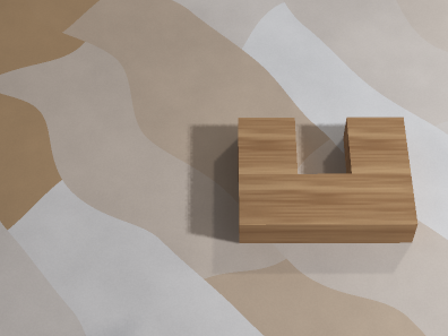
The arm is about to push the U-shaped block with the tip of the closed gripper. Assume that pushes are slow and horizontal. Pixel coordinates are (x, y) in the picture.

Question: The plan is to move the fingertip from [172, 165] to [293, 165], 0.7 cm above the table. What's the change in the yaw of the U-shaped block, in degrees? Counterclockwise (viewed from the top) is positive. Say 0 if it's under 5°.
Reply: -24
